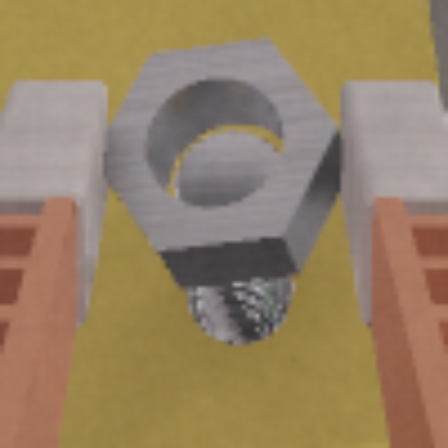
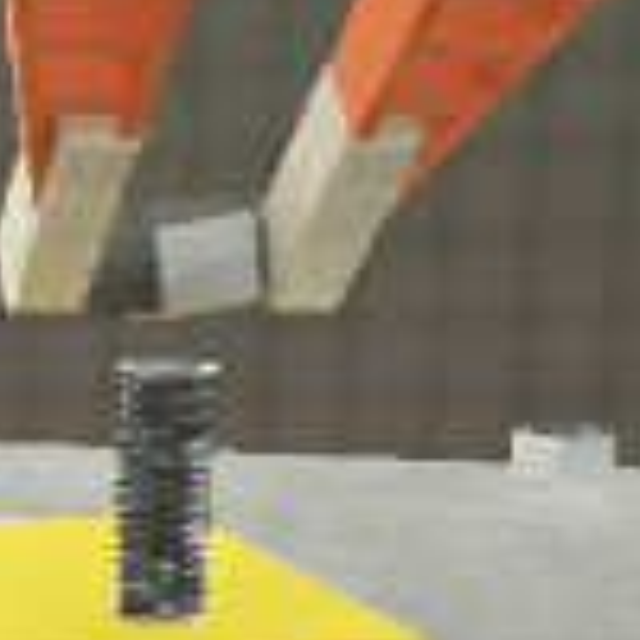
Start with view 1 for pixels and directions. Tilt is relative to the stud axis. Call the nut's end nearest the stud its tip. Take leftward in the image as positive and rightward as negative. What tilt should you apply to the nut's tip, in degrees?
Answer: 9°

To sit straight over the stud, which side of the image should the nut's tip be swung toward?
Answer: Left

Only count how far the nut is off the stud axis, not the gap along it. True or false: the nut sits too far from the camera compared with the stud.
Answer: False
